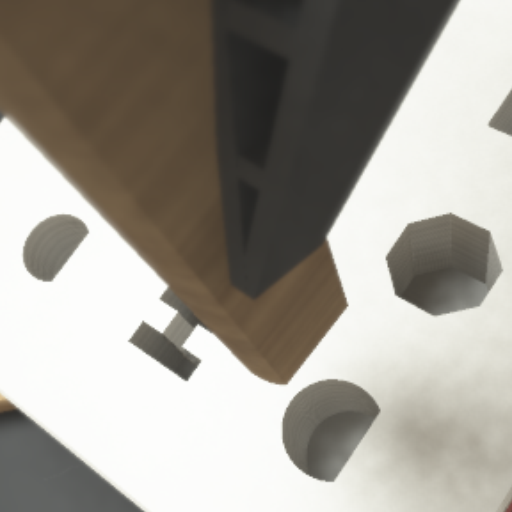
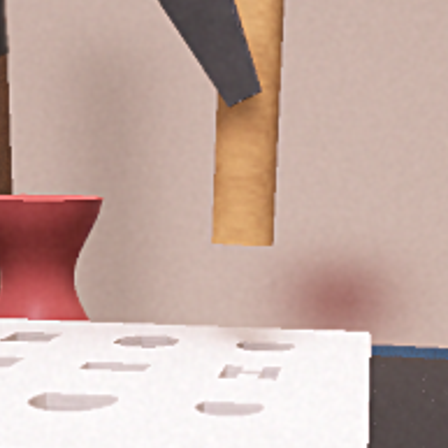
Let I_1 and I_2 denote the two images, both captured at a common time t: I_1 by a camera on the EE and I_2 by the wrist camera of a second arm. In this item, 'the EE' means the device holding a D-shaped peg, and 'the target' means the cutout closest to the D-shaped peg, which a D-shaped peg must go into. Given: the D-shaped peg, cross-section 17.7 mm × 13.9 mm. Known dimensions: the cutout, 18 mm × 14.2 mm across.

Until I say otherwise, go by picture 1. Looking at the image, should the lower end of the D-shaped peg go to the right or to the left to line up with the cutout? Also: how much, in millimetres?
1.2 mm right
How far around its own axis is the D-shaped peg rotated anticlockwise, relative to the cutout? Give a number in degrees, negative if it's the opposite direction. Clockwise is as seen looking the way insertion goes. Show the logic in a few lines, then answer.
Across its bottom, its midline runs from (252,373) to (326,278)
Matched to the cutout, that would run from (255,375) to (323,276)
So it's rolled about 4° clockwise
Answer: -4
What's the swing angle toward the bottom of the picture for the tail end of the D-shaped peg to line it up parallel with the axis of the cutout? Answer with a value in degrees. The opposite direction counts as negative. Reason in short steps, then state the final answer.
Bottom at (289,325)
50 mm back along its center line: (197,168)
If it were straight, that would be at (182,145)
The difference has a component of 24.7 px toward the bottom of the picture
At about 9.89 px/mm, that's 24.7 / 9.89 = 2.5 mm
Its tail end leans asin(2.5 / 50) = 3° that way, so its bottom points toward the top of the picture
Answer: -3
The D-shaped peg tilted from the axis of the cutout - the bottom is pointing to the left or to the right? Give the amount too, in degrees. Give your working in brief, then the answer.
Bottom at (289,325)
50 mm back along its center line: (197,168)
If it were straight, that would be at (182,145)
The difference has a component of 15.0 px to the right
At about 11.1 px/mm, that's 15.0 / 11.1 = 1.4 mm
Its tail end leans asin(1.4 / 50) = 2° that way, so its bottom points to the left
Answer: 2° left
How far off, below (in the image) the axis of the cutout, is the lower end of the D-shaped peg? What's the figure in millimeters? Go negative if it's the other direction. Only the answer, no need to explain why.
-9.0
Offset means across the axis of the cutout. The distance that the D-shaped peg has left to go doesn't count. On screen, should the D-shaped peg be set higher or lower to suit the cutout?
lower
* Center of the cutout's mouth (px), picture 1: (332,429)
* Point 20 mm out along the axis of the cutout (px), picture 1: (313,403)
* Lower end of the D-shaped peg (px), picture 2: (242,244)
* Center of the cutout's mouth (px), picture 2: (265,345)
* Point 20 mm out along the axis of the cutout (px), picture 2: (266,279)
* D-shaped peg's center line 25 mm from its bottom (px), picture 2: (246,155)
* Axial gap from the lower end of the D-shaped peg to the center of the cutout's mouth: 30.9 mm
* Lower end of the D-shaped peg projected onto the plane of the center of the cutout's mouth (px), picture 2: (241,349)
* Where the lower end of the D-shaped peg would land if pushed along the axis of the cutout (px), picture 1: (322,379)
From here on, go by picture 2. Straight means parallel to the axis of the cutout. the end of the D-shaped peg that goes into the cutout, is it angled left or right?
left
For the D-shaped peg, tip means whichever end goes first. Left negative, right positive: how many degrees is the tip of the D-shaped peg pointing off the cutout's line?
-2°
